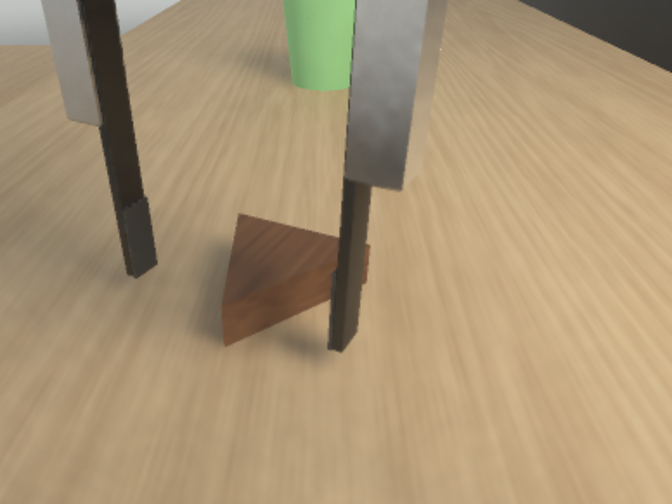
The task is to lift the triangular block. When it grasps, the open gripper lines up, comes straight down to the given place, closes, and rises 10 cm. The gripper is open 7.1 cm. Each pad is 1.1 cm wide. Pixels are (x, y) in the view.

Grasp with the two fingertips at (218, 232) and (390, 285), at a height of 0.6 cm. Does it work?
Yes.
